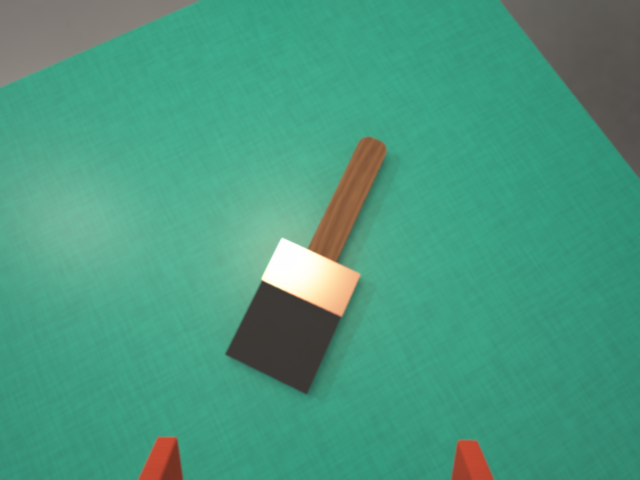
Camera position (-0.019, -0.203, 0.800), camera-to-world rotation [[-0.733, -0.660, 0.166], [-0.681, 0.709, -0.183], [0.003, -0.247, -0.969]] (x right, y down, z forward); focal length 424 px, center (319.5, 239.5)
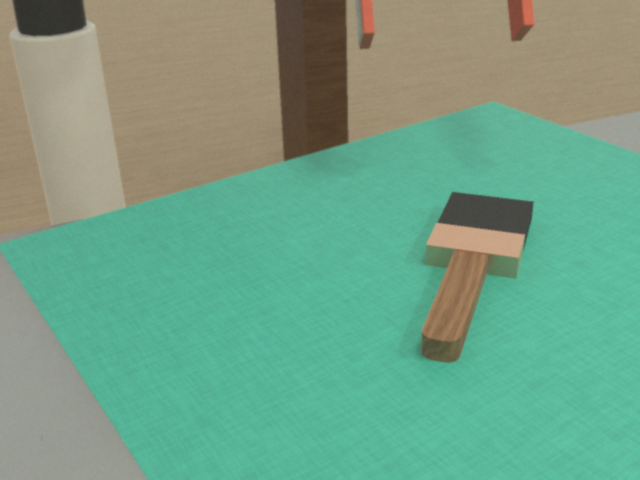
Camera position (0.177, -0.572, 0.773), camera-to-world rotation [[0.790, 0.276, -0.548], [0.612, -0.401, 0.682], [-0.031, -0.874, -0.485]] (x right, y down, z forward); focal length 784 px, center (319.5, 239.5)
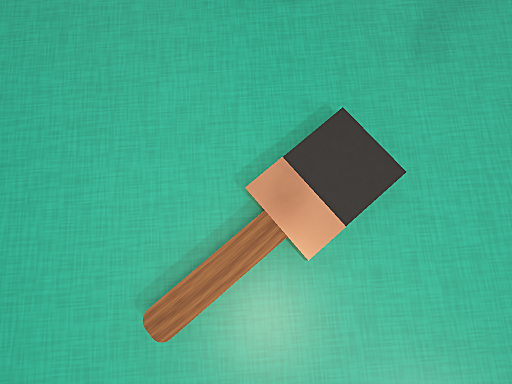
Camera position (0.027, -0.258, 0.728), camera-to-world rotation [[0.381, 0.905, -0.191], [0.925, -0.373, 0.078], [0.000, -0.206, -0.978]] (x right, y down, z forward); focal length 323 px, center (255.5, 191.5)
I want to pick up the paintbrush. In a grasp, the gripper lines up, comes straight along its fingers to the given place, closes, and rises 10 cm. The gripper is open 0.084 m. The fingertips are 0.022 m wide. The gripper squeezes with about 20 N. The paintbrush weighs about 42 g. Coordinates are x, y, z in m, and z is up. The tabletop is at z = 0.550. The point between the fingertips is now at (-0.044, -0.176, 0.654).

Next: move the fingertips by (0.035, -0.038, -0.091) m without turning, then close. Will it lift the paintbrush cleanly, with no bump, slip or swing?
No.

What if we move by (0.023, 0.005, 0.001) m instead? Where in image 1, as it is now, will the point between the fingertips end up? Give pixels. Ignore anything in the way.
(252, 427)

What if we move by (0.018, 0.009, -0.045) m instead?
(271, 425)

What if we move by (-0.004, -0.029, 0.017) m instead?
(398, 414)

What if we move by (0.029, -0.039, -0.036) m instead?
(331, 319)

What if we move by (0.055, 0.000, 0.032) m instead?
(161, 343)
